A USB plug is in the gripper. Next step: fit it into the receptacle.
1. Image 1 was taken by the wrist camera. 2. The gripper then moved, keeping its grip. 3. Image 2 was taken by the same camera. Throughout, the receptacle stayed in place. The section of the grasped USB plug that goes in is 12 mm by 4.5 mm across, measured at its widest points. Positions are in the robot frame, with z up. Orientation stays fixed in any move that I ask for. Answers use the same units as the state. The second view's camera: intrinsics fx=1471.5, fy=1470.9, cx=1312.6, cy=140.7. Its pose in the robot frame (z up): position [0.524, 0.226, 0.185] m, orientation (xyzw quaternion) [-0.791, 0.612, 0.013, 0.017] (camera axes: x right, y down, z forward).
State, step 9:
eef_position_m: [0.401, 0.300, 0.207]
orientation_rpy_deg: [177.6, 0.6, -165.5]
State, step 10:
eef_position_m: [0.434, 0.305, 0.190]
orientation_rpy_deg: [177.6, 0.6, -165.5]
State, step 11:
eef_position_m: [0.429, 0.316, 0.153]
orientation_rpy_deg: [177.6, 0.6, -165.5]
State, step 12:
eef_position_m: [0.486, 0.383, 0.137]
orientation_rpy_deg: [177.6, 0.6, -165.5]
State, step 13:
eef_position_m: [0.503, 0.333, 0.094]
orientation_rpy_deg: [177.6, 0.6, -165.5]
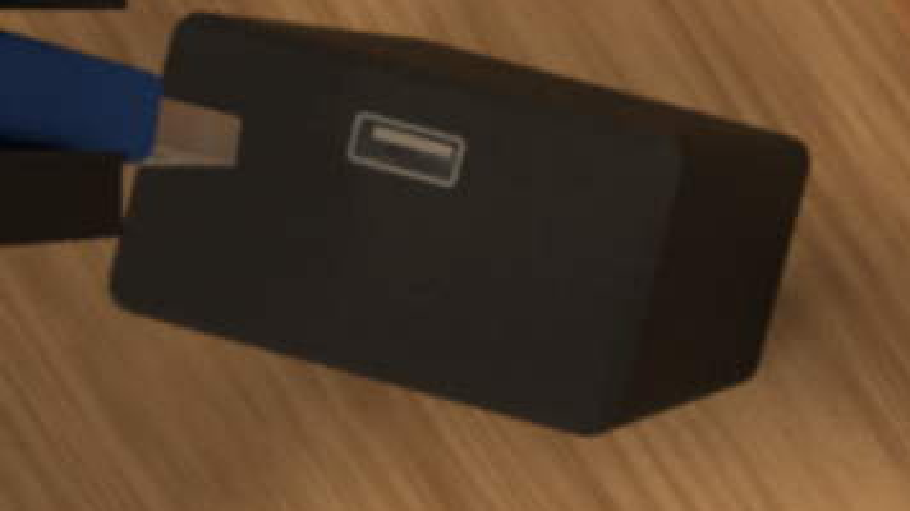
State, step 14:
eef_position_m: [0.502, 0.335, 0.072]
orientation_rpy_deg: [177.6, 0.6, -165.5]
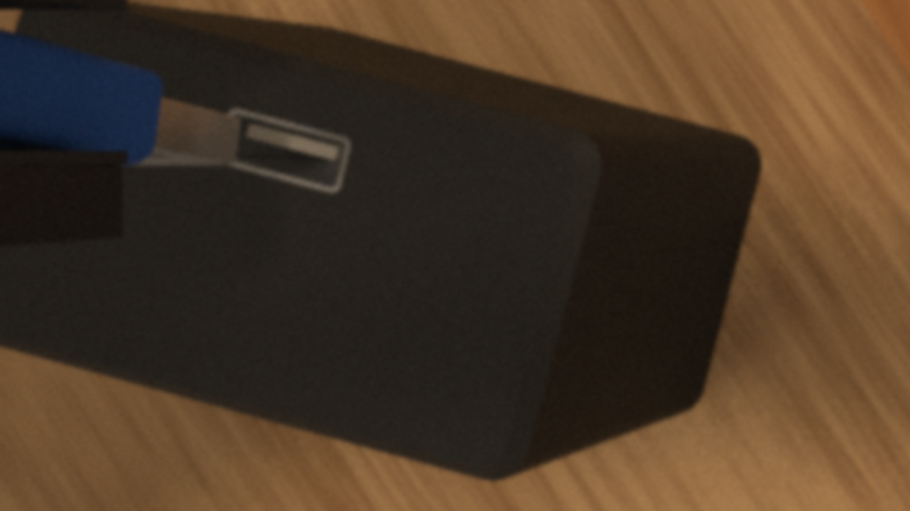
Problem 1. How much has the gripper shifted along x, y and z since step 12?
[0.016, -0.048, -0.065]
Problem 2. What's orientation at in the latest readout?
[177.6, 0.6, -165.5]
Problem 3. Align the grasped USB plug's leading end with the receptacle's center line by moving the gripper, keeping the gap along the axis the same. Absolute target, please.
[0.502, 0.333, 0.072]
